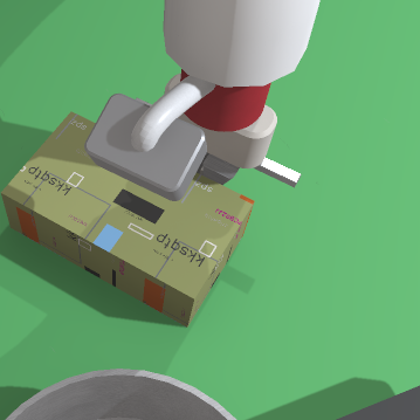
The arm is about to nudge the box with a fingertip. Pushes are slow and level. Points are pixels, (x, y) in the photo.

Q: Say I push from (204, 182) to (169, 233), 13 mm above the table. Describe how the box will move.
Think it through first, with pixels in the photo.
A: In the photo, it goes mostly down.
The center of mass is at (126, 215). Projected to the push's height, it's at (126, 222).
The push's line passes right of the center of mass.
Pushing down, right of the center of mass, turns it clockwise.
Answer: It slides, and turns clockwise by about 20° (seen from above).
